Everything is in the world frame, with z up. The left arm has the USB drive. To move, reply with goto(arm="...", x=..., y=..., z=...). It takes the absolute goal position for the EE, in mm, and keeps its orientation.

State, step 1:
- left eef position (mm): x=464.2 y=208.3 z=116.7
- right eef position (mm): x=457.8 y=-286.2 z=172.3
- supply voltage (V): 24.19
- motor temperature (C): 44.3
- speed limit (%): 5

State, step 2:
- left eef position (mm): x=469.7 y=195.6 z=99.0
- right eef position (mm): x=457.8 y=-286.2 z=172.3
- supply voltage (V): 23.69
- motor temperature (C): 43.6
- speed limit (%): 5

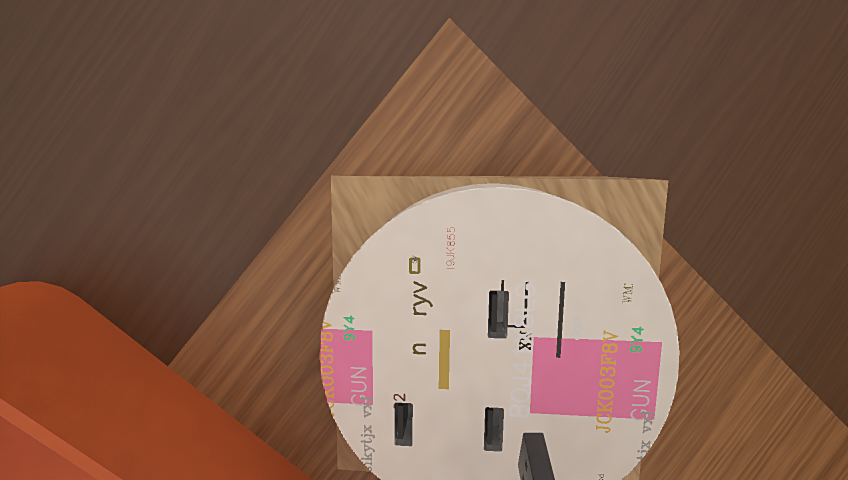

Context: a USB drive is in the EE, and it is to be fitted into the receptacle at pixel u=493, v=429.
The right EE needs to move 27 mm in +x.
goto(arm="right", x=484.8, y=-286.2, z=172.3)

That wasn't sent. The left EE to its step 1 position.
goto(arm="left", x=464.2, y=208.3, z=116.7)
